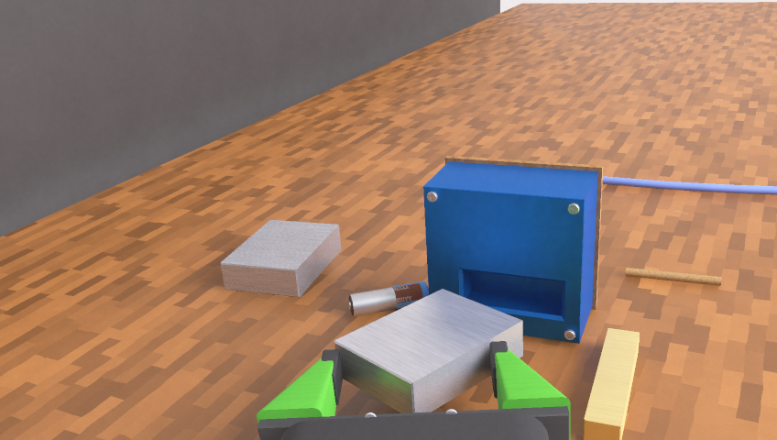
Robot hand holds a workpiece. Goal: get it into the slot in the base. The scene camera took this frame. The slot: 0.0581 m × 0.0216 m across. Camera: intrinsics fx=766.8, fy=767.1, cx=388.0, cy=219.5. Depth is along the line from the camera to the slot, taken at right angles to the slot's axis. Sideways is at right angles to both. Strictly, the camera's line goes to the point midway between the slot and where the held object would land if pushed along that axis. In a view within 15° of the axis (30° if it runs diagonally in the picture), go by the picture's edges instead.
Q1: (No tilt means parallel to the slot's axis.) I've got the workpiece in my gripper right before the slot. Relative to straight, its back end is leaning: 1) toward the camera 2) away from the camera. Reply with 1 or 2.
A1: 2
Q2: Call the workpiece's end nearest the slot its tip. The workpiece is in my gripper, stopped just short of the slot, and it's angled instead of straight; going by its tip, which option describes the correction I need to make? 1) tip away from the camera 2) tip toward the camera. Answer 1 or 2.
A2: 1
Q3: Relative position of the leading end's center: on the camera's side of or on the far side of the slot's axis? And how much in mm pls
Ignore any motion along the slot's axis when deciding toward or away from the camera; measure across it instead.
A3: Far side, 3.3 mm
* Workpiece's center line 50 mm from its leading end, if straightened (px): (453, 370)
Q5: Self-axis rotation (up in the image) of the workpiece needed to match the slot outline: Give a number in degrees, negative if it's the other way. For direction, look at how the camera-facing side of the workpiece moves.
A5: -1
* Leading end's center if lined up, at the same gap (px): (495, 322)
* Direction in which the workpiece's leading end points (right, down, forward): [0.74, -0.28, 0.61]
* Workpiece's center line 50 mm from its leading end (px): (415, 356)
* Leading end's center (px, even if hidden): (482, 320)
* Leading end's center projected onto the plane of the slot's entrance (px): (498, 292)
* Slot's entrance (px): (510, 294)
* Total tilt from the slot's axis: 25°
